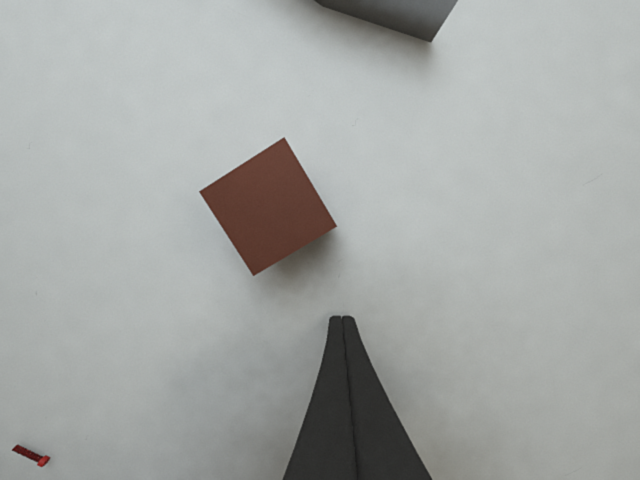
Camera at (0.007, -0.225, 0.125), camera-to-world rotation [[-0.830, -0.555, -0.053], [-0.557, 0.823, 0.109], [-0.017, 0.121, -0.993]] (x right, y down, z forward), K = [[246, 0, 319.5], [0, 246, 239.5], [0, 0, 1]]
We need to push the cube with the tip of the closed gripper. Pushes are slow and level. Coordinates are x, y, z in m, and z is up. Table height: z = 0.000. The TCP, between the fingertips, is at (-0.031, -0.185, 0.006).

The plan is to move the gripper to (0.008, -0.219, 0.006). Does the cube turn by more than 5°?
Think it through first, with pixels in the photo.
The push goes from (341, 318) to (316, 219).
In the photo, it goes mostly up.
The center of mass is at (277, 209). Projected to the push's height, it's at (282, 209).
The push's line passes right of the center of mass.
Pushing up, right of the center of mass, turns it counterclockwise.
Answer: Yes.

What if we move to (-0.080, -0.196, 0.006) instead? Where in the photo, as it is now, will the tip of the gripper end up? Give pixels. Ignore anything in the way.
(432, 353)

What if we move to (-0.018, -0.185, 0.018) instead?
(321, 315)
